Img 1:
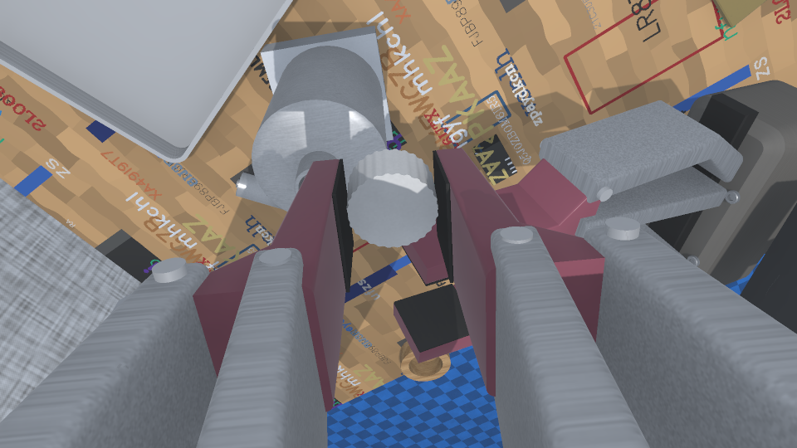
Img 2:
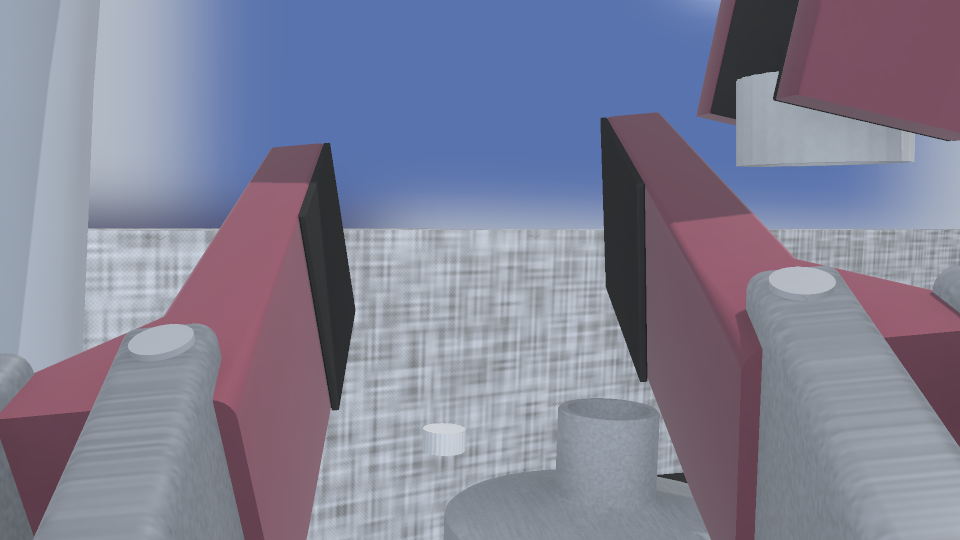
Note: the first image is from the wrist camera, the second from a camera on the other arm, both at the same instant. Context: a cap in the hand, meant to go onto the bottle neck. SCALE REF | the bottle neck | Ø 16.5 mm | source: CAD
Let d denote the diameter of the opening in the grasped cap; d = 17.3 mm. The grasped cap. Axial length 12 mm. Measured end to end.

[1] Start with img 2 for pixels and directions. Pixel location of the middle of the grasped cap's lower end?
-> [822, 164]
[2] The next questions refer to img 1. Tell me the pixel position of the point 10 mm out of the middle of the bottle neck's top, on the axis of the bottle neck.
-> [315, 204]
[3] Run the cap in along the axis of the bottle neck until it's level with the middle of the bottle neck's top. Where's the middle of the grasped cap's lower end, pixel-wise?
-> [385, 125]
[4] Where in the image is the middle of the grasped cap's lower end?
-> [391, 186]
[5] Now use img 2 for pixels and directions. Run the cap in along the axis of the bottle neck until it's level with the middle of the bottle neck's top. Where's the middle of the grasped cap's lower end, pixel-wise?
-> [805, 453]
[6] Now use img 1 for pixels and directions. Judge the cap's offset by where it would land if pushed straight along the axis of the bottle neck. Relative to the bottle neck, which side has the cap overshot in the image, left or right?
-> Right
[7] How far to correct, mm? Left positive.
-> 22.3 mm
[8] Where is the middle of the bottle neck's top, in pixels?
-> [317, 189]
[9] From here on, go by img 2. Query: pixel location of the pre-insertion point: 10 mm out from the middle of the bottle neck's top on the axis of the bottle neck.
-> [611, 348]
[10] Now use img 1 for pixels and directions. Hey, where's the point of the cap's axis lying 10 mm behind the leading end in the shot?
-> [392, 208]
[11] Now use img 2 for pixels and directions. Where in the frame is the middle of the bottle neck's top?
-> [608, 408]
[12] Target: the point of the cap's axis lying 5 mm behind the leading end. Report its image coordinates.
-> [823, 126]
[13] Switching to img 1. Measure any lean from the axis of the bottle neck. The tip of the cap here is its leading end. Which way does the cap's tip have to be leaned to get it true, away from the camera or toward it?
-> Away
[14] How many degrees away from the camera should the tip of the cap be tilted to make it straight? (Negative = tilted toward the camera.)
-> 3°
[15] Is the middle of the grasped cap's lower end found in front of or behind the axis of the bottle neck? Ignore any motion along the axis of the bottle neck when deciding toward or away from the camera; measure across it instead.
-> In front
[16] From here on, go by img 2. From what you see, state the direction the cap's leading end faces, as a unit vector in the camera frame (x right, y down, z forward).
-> [0.02, 1.00, 0.08]
